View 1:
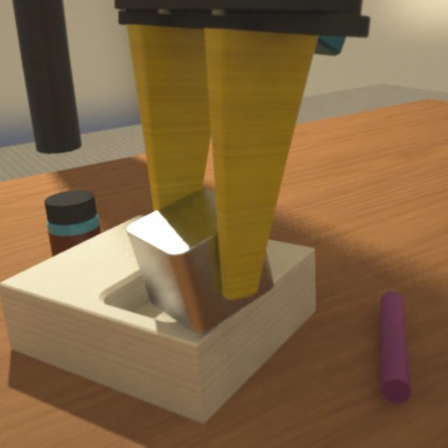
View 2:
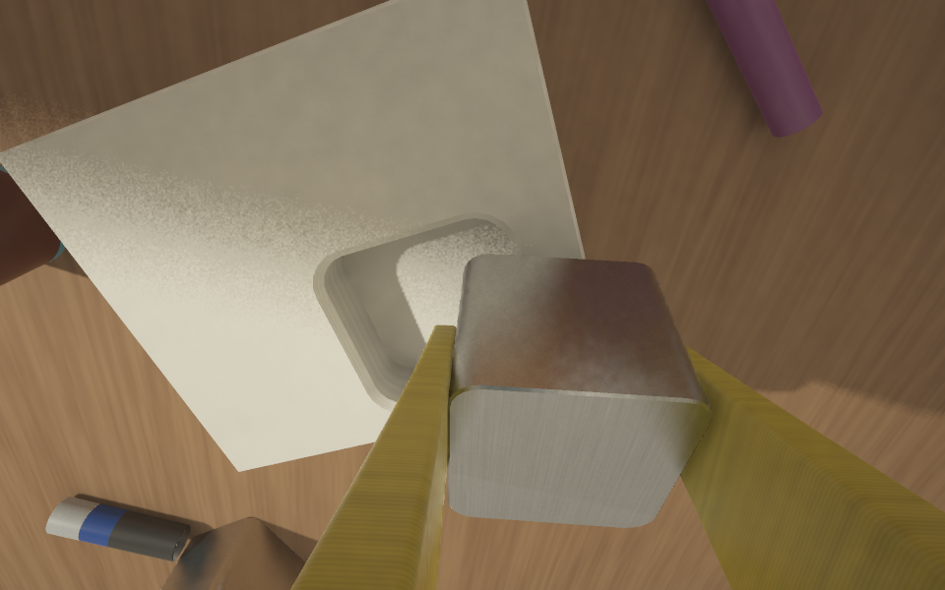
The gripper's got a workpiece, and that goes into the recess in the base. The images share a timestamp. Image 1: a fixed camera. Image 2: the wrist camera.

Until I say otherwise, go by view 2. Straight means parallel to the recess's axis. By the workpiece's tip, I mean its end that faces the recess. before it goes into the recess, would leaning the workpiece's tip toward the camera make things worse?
yes
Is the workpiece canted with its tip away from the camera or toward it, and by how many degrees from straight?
Tip toward the camera, 11.0°
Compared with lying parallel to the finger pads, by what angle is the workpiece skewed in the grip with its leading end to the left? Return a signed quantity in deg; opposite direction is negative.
-1.5
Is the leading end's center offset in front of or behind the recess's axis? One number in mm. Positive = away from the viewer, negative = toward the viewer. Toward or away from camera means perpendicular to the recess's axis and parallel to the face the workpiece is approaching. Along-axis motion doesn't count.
-3
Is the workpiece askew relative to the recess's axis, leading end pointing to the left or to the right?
right
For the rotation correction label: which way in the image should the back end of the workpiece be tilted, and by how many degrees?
Right, 1.6°
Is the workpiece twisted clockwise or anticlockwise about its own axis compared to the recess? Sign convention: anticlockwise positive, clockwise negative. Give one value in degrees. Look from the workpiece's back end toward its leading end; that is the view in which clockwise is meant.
-20.1
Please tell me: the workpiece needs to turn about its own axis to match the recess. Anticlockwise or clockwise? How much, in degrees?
20.1° anticlockwise
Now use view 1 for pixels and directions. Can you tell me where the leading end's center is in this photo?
[211, 293]
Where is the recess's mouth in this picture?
[170, 287]
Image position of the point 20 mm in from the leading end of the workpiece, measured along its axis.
[199, 251]
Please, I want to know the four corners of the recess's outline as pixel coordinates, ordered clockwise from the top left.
[95, 298], [162, 258], [241, 276], [179, 323]
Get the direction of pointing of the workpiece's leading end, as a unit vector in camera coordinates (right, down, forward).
[0.21, 0.88, 0.43]
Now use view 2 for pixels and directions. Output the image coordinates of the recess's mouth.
[435, 325]
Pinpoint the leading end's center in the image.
[549, 328]
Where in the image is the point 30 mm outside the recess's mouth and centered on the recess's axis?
[419, 410]
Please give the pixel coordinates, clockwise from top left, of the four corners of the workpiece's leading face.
[466, 252], [659, 264], [615, 389], [462, 379]
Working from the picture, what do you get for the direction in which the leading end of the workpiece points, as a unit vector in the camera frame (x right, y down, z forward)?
[0.05, -0.63, 0.78]
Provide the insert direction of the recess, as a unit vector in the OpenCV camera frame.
[0.03, -0.47, 0.88]
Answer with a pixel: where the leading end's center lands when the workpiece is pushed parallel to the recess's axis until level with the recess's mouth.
[546, 316]
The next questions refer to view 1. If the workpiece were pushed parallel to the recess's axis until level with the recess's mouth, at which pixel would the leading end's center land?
[212, 305]
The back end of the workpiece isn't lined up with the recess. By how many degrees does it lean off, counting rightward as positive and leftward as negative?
-10.0°
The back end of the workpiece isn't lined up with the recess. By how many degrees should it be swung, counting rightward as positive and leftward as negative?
+10.0°
